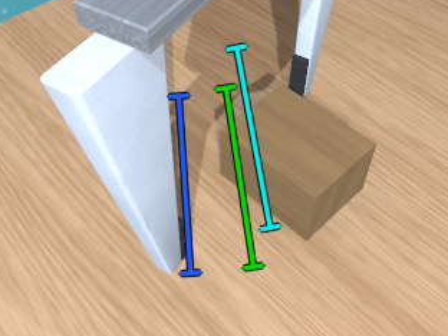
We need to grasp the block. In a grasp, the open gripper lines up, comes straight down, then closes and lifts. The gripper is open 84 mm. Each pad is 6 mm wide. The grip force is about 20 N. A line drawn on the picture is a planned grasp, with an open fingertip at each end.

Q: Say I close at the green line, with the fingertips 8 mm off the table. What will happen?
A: It slips out as the fingers close.
